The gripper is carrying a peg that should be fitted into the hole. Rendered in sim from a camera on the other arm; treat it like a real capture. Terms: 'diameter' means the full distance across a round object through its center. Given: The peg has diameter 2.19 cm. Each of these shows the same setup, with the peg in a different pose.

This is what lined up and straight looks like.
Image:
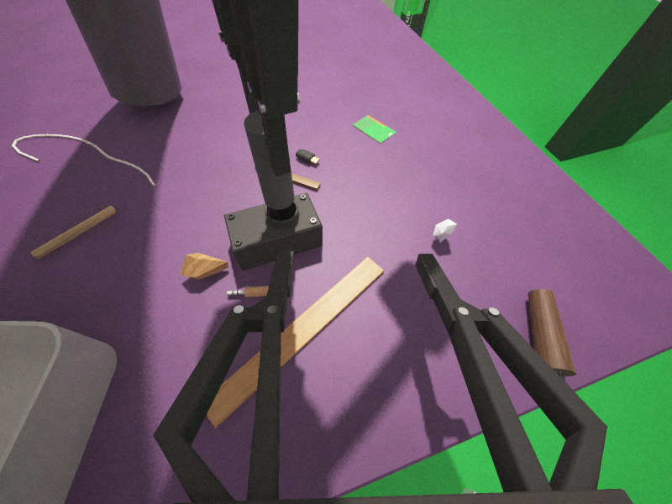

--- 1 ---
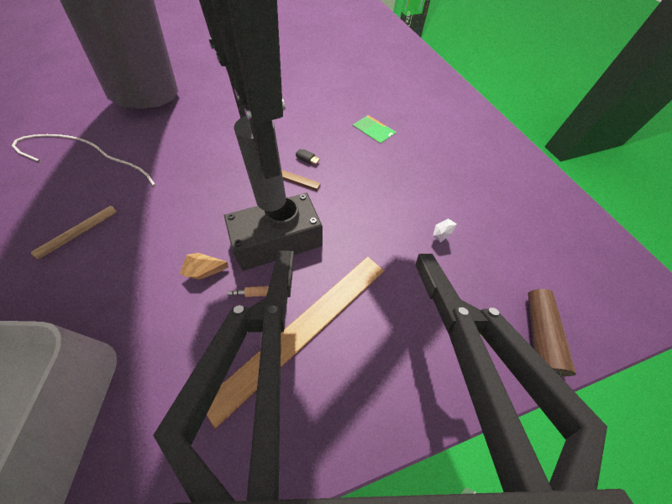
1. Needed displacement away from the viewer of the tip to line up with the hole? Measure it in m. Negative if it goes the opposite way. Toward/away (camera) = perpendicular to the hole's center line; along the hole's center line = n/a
-0.0030
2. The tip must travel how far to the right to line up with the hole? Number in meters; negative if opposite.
0.0060
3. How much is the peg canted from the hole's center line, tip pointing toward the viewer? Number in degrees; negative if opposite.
0
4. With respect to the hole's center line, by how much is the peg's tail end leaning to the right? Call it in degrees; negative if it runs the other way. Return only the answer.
0
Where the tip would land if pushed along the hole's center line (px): (273, 207)

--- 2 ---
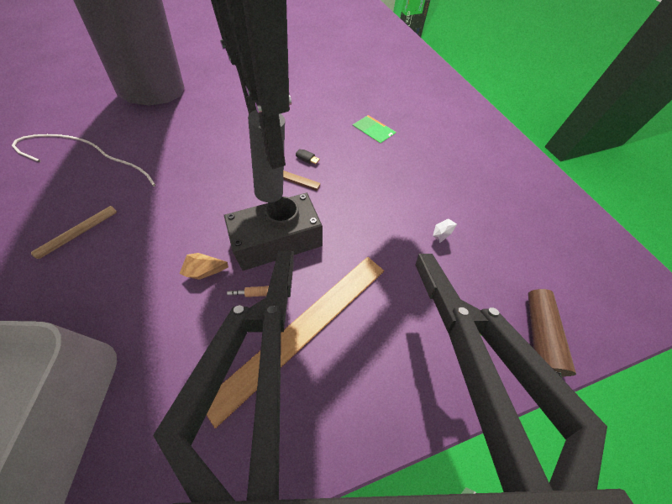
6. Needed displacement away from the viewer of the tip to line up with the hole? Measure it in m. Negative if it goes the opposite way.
-0.0165
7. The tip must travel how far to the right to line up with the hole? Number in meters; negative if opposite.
0.0068
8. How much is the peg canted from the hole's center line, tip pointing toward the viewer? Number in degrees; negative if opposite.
1
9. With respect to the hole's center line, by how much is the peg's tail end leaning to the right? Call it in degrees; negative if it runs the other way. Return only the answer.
8
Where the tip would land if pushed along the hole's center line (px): (269, 194)

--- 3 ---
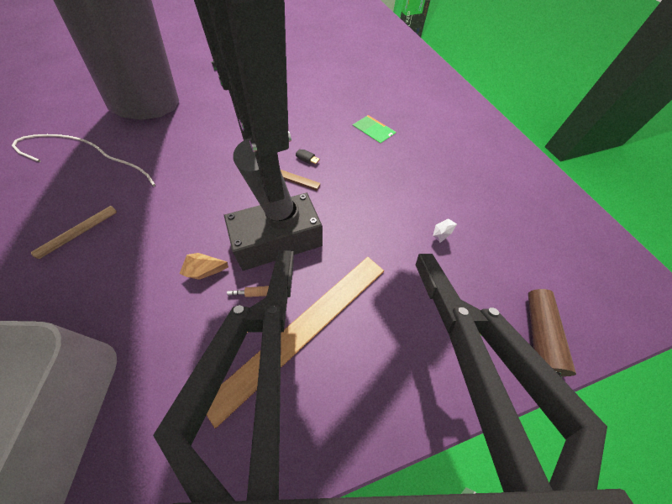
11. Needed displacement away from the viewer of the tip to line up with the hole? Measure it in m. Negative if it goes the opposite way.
0.0017
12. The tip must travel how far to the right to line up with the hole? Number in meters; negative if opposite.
0.0017
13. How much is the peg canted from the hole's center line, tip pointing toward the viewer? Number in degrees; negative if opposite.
-11
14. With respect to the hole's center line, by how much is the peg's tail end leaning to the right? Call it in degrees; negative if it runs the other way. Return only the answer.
-7
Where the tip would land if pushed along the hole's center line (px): (279, 210)

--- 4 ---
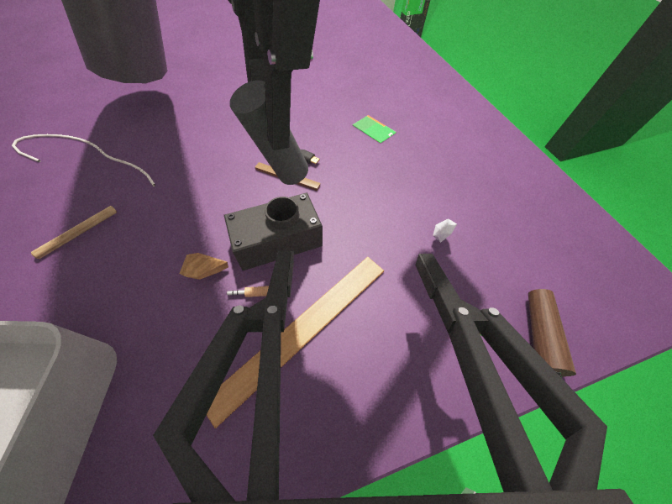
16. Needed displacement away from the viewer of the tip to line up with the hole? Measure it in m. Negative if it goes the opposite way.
-0.0070
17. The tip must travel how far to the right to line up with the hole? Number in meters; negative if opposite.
-0.0126
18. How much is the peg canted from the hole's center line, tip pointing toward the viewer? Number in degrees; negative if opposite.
-6
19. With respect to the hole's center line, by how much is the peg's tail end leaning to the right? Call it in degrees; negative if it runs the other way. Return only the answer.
-17
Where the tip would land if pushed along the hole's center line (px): (296, 199)
